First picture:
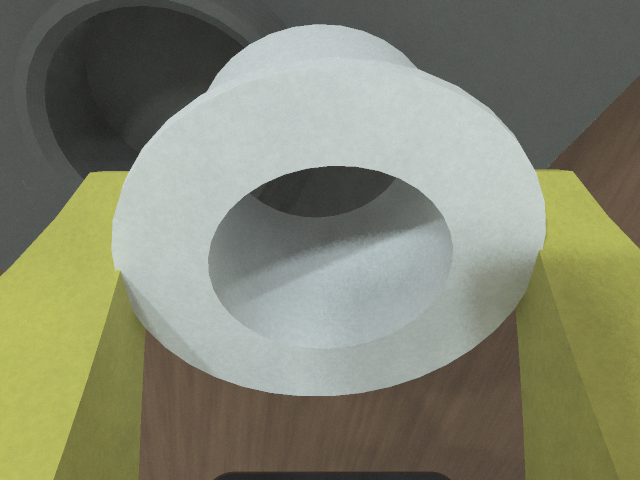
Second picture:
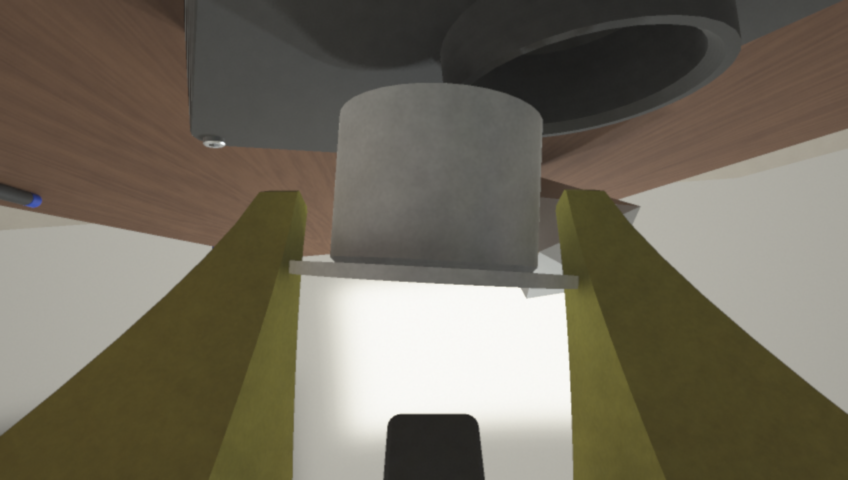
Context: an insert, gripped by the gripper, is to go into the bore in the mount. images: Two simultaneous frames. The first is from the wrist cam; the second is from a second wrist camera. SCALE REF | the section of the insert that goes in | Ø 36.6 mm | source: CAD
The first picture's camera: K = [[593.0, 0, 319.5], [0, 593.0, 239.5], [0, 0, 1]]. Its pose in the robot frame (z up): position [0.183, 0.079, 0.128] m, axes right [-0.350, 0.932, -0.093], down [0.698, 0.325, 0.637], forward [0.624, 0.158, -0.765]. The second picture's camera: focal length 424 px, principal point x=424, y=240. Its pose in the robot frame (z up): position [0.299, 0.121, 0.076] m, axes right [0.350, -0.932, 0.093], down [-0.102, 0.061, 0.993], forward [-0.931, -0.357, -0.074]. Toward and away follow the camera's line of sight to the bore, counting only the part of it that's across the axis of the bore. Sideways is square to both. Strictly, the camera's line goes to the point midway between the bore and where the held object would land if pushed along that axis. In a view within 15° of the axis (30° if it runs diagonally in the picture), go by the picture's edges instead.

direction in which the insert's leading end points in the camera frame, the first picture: [-0.05, -0.64, 0.77]
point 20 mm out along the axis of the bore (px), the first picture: x=121, y=211
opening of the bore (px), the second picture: x=577, y=95
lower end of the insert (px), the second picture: x=440, y=126
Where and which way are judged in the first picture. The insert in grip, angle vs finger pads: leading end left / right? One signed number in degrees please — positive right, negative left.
-3
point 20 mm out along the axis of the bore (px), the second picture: x=590, y=204
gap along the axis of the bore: 0.0028 m
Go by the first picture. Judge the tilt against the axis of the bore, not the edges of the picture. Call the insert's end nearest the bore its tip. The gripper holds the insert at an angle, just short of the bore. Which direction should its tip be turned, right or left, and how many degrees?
Right, 8 degrees
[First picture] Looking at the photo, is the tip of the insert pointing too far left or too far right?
It's pointing too far left.
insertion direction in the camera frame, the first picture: [0.09, -0.64, 0.76]
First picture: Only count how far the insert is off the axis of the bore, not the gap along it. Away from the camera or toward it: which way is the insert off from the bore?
toward
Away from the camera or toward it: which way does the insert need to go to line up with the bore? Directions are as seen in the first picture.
away
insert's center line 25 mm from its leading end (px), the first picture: x=329, y=250
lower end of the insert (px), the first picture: x=318, y=143
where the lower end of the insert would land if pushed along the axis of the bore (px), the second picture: x=438, y=112
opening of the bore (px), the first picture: x=164, y=137
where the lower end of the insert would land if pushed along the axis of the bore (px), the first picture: x=320, y=134
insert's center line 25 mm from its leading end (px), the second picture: x=433, y=261
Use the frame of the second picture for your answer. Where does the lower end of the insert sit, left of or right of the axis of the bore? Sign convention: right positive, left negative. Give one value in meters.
-0.0250
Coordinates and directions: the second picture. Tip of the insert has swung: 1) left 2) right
2
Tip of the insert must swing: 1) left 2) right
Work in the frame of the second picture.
1
